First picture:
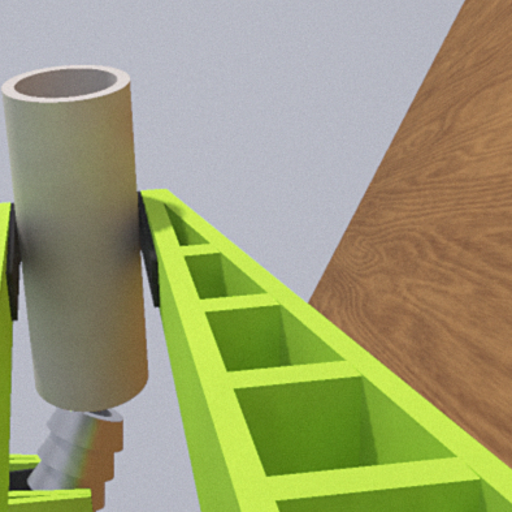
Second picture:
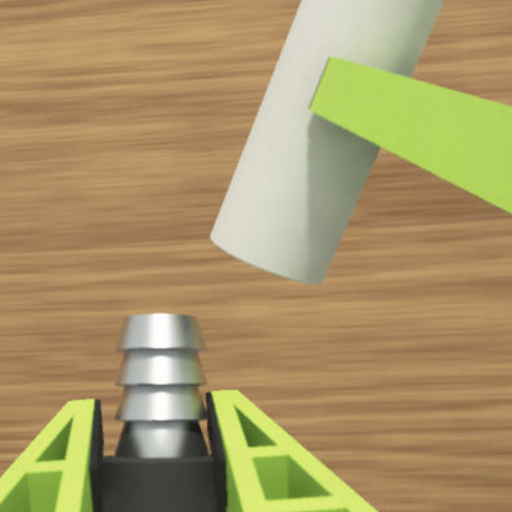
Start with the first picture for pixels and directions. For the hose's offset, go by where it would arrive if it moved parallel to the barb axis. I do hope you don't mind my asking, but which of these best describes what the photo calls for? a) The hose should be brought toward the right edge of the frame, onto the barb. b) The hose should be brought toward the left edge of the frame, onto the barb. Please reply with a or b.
a
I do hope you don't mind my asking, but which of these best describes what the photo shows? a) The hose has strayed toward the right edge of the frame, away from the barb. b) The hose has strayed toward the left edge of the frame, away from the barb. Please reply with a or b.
b
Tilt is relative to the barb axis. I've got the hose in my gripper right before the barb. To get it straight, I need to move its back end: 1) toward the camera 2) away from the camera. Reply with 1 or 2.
2
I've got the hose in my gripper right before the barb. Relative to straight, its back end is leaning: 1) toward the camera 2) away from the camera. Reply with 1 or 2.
1
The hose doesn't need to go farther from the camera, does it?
Yes, it does.
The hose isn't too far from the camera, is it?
No, it isn't.
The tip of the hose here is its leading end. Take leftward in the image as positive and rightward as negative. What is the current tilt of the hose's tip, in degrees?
-19°
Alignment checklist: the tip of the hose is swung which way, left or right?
right
